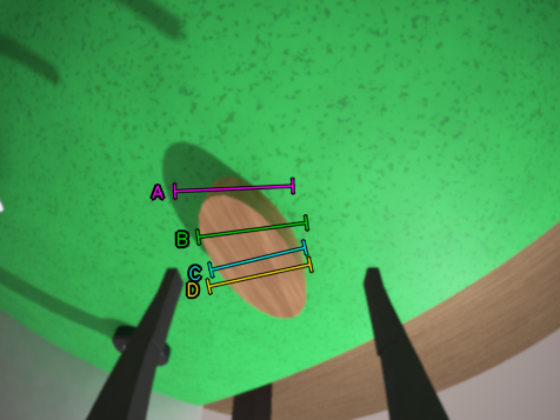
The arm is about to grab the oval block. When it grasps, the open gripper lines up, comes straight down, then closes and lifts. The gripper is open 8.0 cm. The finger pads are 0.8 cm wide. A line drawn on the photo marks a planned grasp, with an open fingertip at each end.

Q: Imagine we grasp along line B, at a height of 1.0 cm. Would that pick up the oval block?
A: Yes
